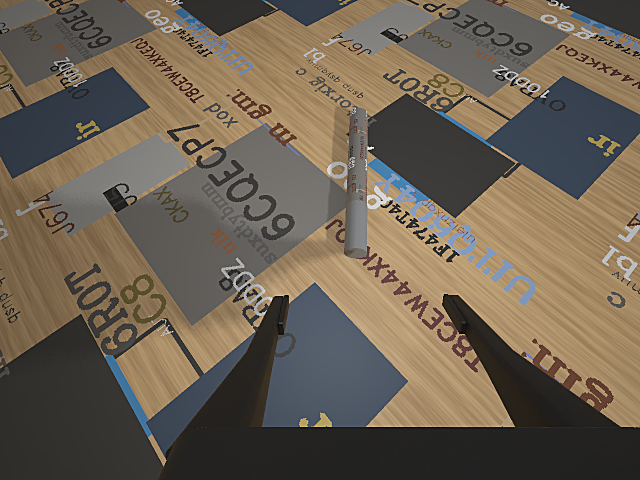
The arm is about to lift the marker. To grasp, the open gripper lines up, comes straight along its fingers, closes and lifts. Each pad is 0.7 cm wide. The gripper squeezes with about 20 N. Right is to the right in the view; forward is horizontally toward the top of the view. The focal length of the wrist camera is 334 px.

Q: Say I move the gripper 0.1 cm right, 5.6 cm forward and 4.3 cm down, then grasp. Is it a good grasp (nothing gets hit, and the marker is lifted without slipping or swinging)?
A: Yes.

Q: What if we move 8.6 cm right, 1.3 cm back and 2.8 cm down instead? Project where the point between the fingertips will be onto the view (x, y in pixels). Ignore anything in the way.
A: (514, 337)

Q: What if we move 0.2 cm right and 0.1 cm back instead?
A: (369, 301)

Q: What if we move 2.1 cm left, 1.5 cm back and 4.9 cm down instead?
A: (326, 349)

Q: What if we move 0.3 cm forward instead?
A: (365, 294)
